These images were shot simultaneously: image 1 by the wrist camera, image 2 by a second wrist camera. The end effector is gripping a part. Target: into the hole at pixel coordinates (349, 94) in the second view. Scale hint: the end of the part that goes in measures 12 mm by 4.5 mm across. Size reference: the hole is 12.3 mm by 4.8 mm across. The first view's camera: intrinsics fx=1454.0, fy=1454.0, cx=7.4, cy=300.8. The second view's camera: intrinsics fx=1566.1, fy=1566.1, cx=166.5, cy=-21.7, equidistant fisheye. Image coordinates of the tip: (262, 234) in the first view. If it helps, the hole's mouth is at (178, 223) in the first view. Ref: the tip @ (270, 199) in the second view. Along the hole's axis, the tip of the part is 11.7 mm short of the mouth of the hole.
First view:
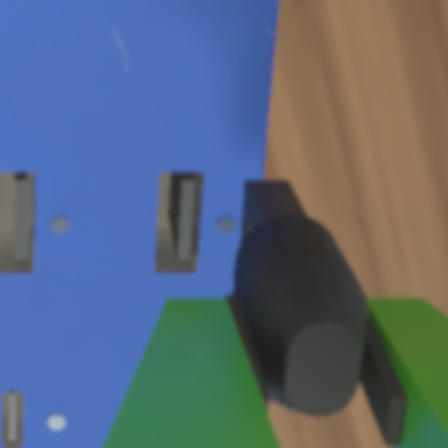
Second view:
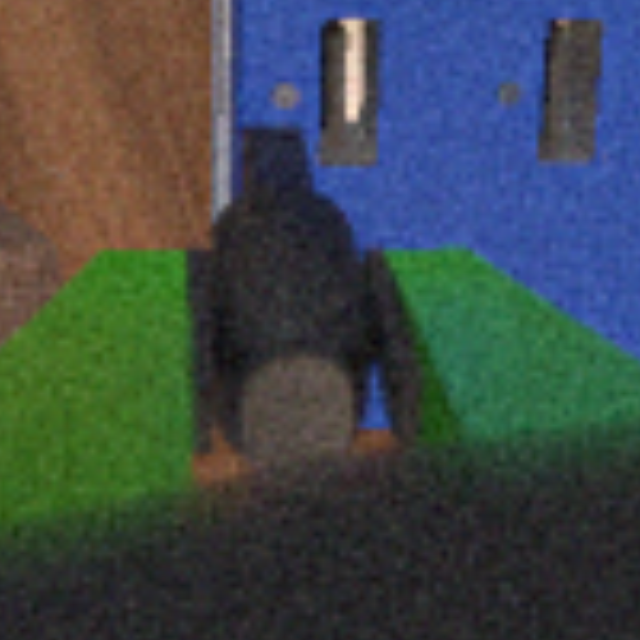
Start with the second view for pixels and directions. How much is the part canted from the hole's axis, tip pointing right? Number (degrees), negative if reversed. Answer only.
1.5
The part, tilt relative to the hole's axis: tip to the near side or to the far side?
near side
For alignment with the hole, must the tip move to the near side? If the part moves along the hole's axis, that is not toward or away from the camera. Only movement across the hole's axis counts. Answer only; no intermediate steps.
yes
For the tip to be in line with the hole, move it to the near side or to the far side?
near side
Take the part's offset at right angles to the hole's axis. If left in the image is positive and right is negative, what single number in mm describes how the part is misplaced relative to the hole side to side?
+8 mm
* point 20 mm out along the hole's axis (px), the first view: (199, 311)
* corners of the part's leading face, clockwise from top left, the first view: (244, 178), (289, 178), (279, 287), (236, 288)
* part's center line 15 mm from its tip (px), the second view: (282, 297)
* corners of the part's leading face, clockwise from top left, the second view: (241, 124), (303, 123), (298, 271), (238, 271)
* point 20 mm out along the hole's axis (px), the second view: (382, 183)
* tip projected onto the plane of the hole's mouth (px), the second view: (261, 146)
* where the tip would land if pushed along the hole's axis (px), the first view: (245, 187)
